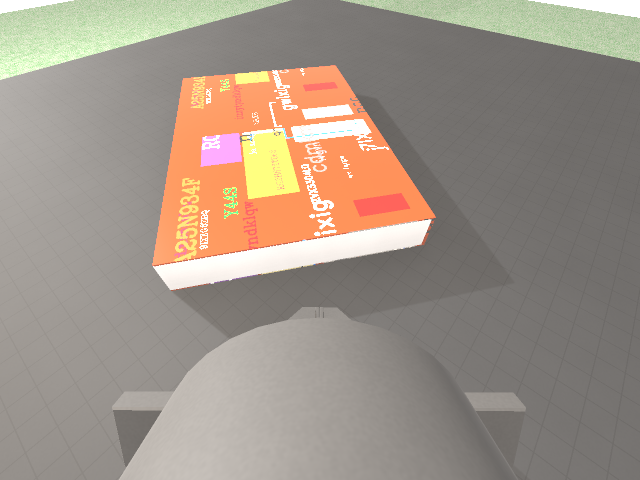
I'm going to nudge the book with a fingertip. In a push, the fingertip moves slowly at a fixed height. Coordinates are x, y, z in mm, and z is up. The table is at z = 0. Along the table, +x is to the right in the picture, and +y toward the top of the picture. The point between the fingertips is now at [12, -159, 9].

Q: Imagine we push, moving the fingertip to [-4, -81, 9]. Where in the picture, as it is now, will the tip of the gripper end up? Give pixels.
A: [292, 197]

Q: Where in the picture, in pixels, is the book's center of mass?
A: [278, 144]

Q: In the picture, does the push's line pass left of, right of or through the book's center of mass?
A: Through it

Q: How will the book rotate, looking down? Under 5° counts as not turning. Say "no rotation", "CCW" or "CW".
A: no rotation
